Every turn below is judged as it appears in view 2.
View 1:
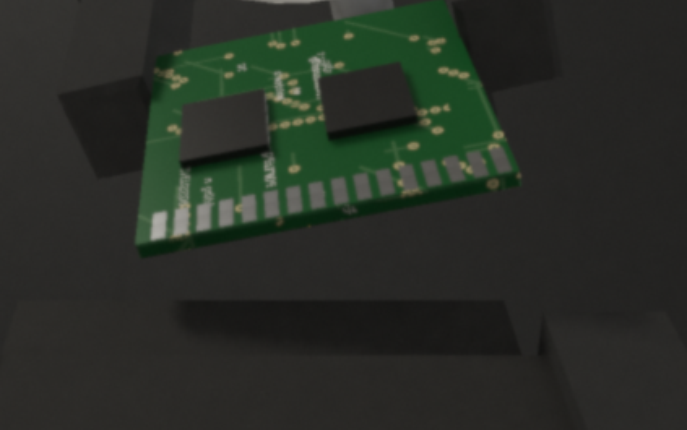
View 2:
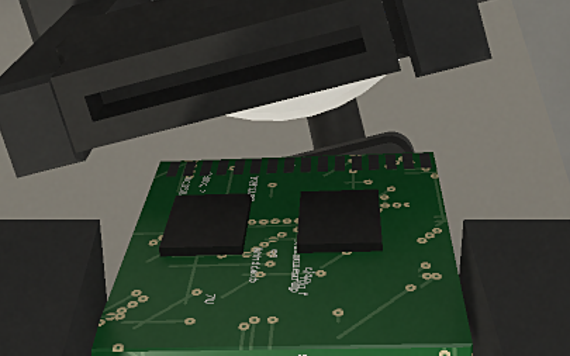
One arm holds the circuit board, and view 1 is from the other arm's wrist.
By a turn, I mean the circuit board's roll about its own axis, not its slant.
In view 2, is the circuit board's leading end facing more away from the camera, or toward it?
away
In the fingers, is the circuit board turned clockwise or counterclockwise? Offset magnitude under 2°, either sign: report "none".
counterclockwise
